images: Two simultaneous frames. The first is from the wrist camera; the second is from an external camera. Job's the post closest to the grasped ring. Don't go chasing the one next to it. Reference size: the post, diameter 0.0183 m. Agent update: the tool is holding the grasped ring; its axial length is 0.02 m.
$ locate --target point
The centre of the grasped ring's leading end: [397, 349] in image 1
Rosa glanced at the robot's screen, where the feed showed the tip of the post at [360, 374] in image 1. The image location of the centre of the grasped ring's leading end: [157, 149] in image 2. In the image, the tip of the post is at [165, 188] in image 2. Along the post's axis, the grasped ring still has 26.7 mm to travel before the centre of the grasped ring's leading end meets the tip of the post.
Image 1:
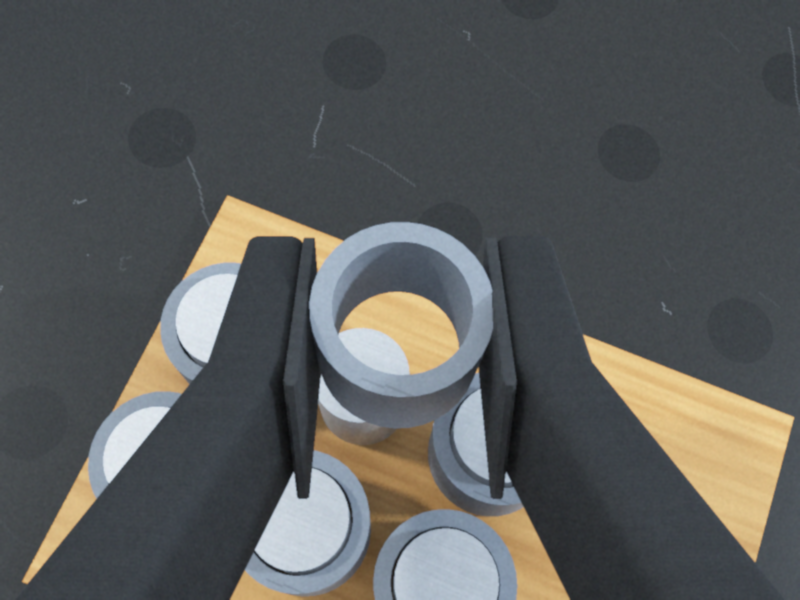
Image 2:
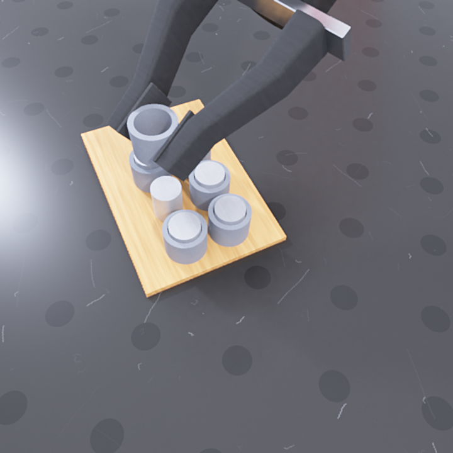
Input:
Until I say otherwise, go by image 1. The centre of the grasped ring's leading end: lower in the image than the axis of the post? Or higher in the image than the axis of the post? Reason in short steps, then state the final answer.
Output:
Leading end at [397, 349], post at [360, 374]
Gap along the axis ≈ 26.7 mm
Pushed straight on, it lands at [395, 389]
Its miss has a component of 14.9 px toward the bottom of the picture
Scale that way ≈ 5.19 px/mm
Offset = 14.9 / 5.19 = 2.9 mm
Answer: lower
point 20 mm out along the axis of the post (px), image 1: [358, 343]
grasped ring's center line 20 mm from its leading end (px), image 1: [402, 307]
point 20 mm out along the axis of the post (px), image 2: [162, 166]
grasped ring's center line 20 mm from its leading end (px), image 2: [152, 122]
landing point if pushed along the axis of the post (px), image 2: [161, 179]
